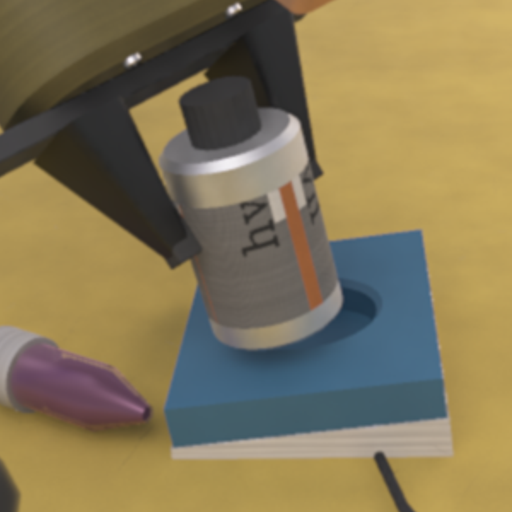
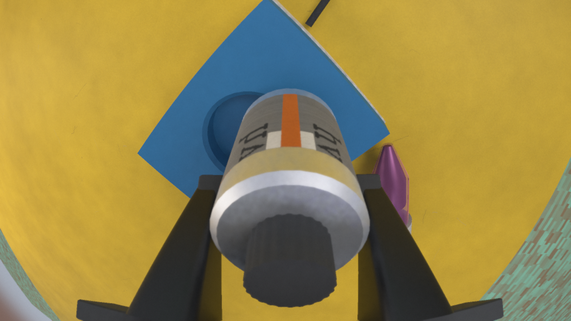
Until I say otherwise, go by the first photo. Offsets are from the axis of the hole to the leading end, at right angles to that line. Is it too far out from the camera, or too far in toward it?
Too far in toward the camera, 18.5 mm.

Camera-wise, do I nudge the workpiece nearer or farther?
farther

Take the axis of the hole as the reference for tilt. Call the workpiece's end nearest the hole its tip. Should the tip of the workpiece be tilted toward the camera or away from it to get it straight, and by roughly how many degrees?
Toward the camera, 2.5°

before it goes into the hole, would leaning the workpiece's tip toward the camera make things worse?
no

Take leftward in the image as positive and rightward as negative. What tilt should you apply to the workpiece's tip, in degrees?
4.8°

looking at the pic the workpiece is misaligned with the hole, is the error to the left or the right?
to the left

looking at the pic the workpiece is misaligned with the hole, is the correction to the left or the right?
to the right
